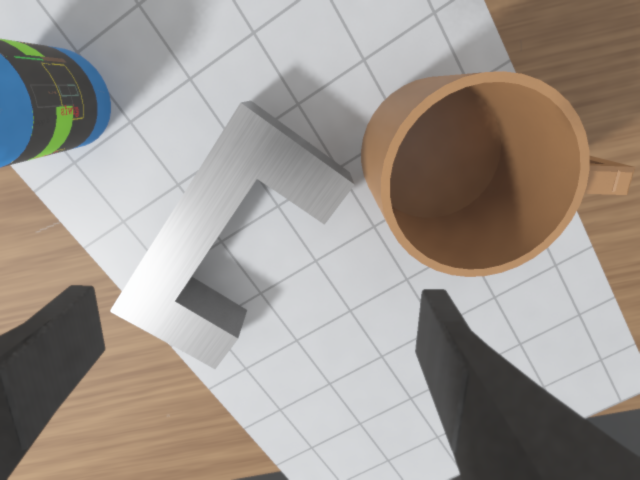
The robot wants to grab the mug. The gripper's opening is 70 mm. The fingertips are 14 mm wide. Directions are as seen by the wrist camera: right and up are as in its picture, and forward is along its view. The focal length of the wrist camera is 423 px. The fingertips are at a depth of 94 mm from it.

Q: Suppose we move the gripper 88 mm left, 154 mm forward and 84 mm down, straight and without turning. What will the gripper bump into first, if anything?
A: Nothing

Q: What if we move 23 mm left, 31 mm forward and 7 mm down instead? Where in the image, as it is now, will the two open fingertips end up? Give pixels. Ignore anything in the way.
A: (77, 322) and (314, 325)

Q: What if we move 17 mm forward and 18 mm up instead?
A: (135, 236) and (402, 239)

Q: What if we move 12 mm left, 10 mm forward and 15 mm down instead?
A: (72, 373) and (360, 376)

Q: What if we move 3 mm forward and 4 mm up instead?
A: (108, 297) and (414, 300)
